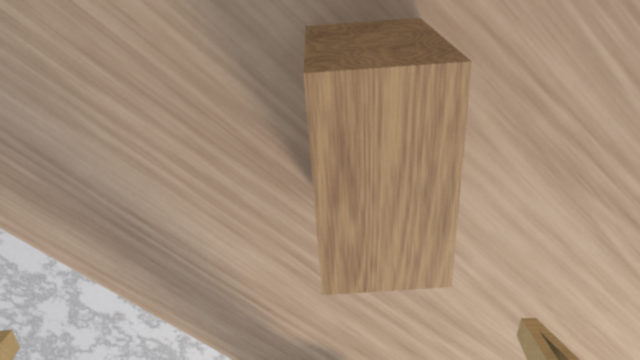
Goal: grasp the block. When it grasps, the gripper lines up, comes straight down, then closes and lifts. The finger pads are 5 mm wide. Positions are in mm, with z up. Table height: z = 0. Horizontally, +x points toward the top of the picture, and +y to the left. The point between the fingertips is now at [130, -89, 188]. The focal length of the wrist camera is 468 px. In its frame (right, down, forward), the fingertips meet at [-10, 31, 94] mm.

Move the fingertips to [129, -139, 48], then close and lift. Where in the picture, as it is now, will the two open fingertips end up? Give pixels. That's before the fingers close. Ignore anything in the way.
[290, 106] and [506, 102]

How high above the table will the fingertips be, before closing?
48 mm

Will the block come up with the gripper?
Yes

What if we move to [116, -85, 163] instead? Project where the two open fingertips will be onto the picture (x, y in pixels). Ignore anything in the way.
[67, 307] and [453, 298]

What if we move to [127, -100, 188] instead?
[73, 350] and [566, 338]
